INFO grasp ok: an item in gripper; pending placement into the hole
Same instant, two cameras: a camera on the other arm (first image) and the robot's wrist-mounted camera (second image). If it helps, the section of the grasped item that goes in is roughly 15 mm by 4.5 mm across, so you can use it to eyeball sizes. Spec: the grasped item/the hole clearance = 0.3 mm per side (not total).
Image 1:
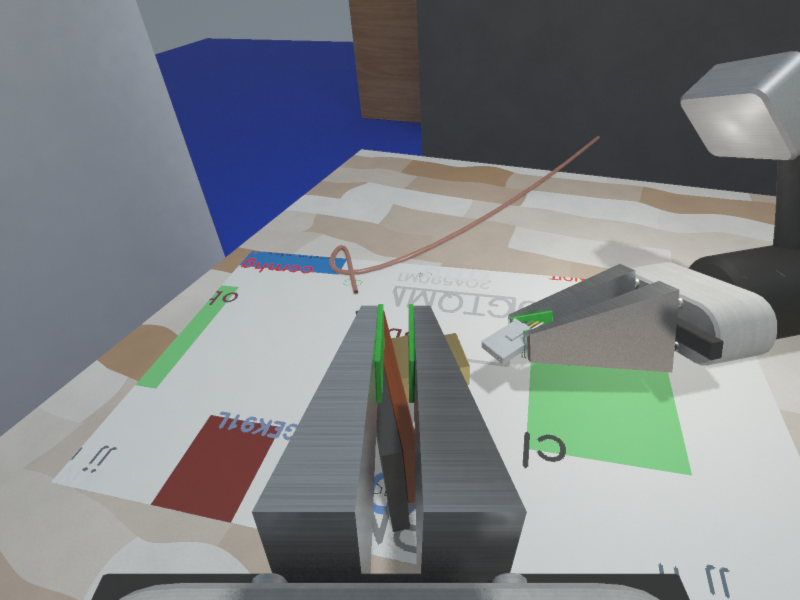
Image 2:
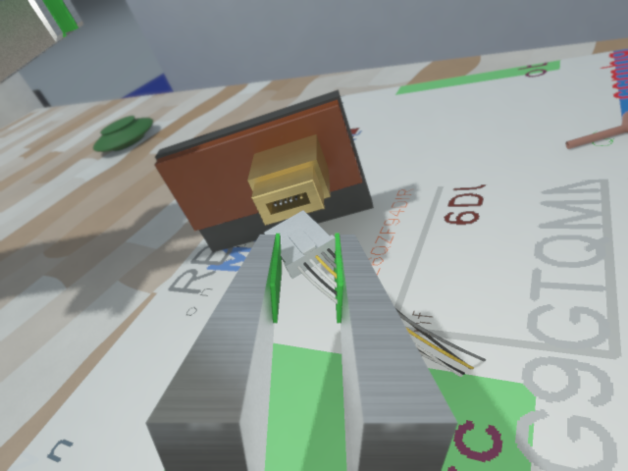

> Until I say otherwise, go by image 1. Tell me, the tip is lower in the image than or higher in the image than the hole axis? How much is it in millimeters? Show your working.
Tip at (491, 352), hole at (463, 358)
Gap along the axis ≈ 14.2 mm
Pushed straight in, it lands at (463, 358)
Its miss has a component of 0.1 px toward the top of the picture
Scale that way ≈ 2.11 px/mm
Offset = 0.1 / 2.11 = 0.0 mm
Answer: 0.0 mm
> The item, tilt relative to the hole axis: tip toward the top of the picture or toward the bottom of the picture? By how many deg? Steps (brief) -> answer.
Tip at (491, 352)
20 mm back along its center line: (521, 334)
If it were straight, that would be at (531, 345)
The difference has a component of 13.4 px toward the top of the picture
At about 2.05 px/mm, that's 13.4 / 2.05 = 6.5 mm
Its back end leans asin(6.5 / 20) = 19° that way, so its tip points toward the bottom of the picture
Answer: 19 degrees down
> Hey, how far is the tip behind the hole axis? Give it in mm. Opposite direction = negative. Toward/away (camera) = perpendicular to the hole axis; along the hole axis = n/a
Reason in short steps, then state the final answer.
Image 1: tip at (491, 352), hole at (463, 358)
Image 2: tip at (286, 226), hole at (288, 203)
Let g be the gap along the axis, d the offset away from image 1's camera, and s the offset downward in image 1
s ≈ -0.1 mm
In image 1 it looks 13.9 mm out along the axis: 0.98 g - 0.21 d = 13.9
In image 2 it looks 0.0 mm across the axis (right is positive): 0.93 d - 0.37 s = 0.0
Solving: g = 14.2 mm, d = 0.0 mm
Answer: 0.0
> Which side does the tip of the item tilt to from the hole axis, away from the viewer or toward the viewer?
toward
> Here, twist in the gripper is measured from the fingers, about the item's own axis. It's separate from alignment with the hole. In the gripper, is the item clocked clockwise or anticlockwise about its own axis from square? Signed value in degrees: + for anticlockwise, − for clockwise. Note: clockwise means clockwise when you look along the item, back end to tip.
22
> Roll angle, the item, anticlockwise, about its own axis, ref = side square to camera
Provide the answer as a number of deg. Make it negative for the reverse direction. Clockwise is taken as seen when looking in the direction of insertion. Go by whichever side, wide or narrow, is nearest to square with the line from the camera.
-33
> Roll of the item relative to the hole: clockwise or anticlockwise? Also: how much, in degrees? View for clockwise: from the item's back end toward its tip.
2 degrees anticlockwise
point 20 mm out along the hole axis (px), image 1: (503, 350)
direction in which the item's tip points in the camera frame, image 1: [-0.81, 0.43, -0.40]
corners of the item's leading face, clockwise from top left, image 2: (263, 232), (302, 209), (307, 220), (269, 242)
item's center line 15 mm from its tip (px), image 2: (302, 245)
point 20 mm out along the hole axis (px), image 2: (285, 236)
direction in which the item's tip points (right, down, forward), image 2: [-0.38, -0.41, 0.83]
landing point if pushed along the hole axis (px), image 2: (288, 203)
